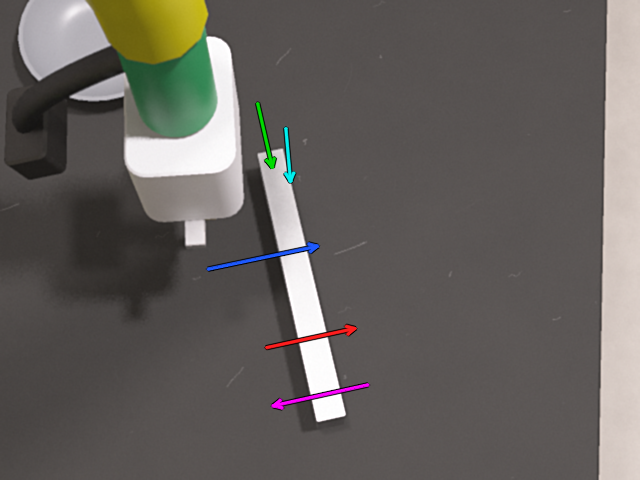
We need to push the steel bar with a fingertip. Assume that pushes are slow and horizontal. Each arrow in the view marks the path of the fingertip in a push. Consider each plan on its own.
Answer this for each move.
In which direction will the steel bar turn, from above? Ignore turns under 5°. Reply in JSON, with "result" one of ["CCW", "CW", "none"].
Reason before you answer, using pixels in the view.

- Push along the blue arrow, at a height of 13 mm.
Center of mass: [299, 285]
Path: [208, 269] to [317, 246]
Looking along the push, its line passes 25 mm left of the center of mass.
Pushing on the left turns it clockwise.
Answer: {"result": "CW"}

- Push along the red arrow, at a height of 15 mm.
Center of mass: [299, 285]
Path: [266, 347] to [354, 328]
Looking along the push, its line passes 37 mm right of the center of mass.
Pushing on the right turns it counterclockwise.
Answer: {"result": "CCW"}
